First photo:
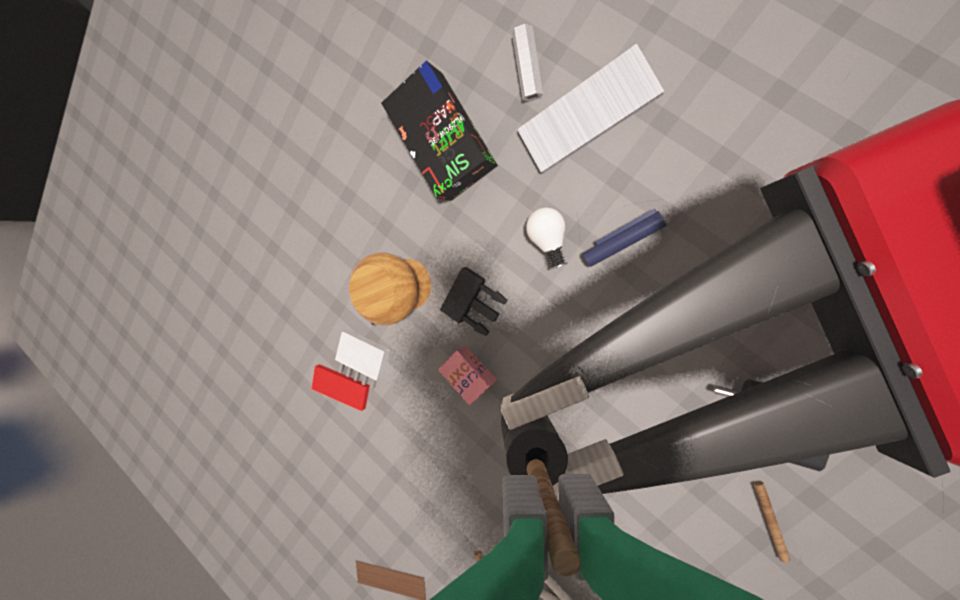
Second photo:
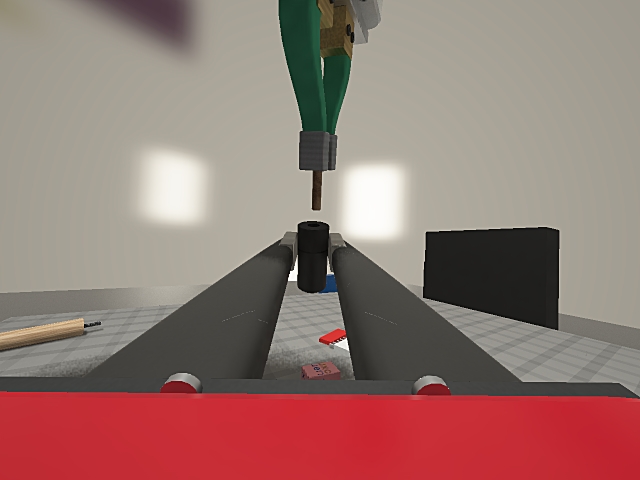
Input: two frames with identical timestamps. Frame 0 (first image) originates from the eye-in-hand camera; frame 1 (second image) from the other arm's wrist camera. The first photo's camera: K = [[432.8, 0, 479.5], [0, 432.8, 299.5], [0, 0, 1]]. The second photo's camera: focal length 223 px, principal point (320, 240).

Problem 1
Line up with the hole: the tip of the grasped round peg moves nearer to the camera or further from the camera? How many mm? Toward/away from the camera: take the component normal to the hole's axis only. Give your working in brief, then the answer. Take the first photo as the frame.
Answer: The first photo: tip at (535, 468), hole at (537, 459)
The second photo: tip at (316, 209), hole at (313, 225)
Let g be the gap along the axis, d the offset away from the first photo's camera, and s the offset to the right in the first photo
s ≈ -1.3 mm
In the first photo it looks 2.2 mm out along the axis: 0.36 g + 0.93 d + 0.01 s = 2.2
In the second photo it looks 9.7 mm out along the axis: 0.96 g + 0.03 d - 0.29 s = 9.7
Solving: g = 9.8 mm, d = -1.4 mm
So: 1.4 mm further
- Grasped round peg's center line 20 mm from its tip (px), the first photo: (545, 497)
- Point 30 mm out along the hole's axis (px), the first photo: (551, 501)
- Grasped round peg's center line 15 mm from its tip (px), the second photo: (317, 185)
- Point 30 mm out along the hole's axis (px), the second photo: (314, 176)
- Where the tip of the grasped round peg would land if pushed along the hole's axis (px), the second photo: (315, 224)
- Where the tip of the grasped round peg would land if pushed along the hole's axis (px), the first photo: (532, 457)
